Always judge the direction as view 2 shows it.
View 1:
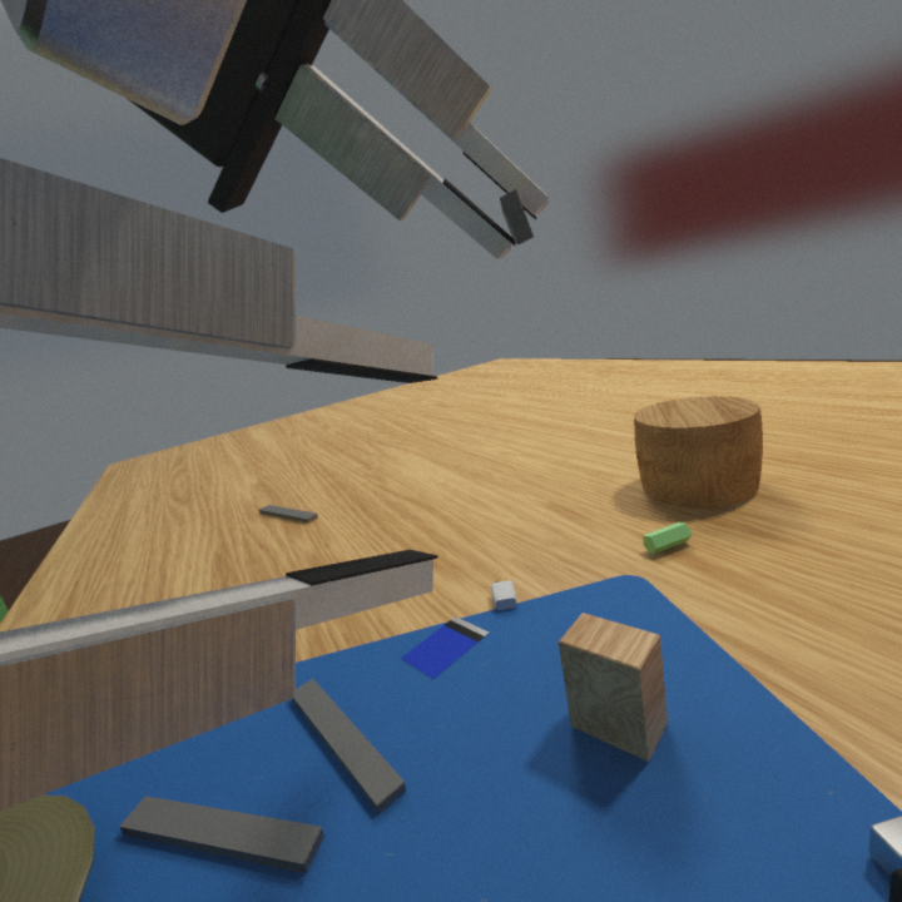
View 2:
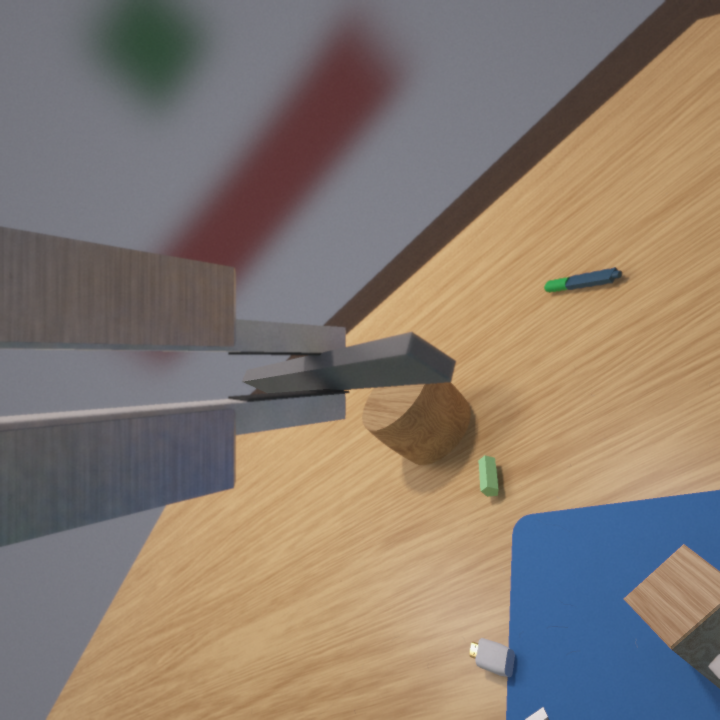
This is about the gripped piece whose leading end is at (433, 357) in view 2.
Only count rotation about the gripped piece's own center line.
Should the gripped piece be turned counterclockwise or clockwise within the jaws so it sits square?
counterclockwise
